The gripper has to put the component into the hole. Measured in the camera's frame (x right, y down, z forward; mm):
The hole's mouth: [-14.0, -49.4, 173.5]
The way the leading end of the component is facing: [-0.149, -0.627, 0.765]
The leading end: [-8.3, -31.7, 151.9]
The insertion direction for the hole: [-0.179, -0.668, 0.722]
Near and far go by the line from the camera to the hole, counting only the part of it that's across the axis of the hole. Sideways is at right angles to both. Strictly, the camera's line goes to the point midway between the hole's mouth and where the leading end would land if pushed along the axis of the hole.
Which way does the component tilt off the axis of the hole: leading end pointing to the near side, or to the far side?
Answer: Far side
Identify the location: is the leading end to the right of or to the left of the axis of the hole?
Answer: Right
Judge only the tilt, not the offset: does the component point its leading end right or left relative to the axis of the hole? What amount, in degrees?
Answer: 1 degree right
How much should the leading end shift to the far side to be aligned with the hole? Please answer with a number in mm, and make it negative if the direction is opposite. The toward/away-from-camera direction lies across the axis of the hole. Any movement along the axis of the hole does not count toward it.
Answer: 2
